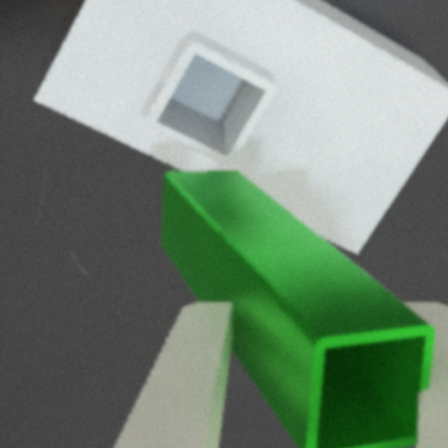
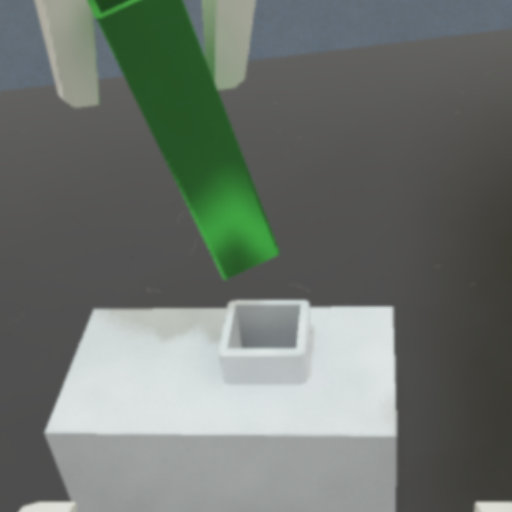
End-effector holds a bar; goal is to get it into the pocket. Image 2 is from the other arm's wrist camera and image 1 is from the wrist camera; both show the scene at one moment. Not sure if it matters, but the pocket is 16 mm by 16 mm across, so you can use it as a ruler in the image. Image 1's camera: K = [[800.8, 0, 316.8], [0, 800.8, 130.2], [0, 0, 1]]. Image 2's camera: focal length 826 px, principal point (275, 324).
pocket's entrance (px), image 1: (211, 106)
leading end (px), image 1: (201, 208)
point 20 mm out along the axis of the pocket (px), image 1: (215, 142)
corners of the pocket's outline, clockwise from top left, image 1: (195, 52), (266, 90), (227, 157), (156, 121)
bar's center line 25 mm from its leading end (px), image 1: (242, 253)
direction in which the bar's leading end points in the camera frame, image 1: [-0.40, -0.20, 0.90]
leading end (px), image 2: (242, 246)
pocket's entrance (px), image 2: (264, 325)
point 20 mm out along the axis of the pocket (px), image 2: (256, 256)
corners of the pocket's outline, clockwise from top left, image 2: (235, 304), (300, 304), (296, 348), (226, 349)
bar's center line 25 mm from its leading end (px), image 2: (209, 172)
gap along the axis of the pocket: 11.6 mm
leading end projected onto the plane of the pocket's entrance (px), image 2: (247, 284)
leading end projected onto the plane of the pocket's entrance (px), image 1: (200, 183)
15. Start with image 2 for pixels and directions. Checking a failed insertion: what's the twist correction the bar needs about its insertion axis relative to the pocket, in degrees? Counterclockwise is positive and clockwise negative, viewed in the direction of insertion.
-24°
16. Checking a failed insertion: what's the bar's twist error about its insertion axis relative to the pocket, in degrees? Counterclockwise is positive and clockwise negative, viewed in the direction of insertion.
24°
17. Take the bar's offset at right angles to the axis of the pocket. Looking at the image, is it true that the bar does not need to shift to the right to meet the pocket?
No
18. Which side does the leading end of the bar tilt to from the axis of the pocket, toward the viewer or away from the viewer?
away
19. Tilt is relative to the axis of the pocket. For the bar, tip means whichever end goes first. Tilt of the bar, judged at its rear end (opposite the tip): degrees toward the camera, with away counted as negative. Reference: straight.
12°
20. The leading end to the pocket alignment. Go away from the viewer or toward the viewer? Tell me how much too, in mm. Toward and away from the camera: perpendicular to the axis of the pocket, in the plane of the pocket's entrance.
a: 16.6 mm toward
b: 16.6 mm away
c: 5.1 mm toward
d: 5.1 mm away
a
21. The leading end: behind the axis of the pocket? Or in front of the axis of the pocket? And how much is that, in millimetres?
16.6 mm behind
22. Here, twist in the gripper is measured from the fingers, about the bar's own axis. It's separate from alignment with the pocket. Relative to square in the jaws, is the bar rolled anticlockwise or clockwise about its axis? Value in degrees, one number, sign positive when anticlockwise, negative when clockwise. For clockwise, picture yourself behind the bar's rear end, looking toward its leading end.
-5
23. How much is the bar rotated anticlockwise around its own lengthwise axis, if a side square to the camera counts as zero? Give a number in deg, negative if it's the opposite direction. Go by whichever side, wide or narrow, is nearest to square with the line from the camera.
3
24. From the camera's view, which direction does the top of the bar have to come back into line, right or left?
Right
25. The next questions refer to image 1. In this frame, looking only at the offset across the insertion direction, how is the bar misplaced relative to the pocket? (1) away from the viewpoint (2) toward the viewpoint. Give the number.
1
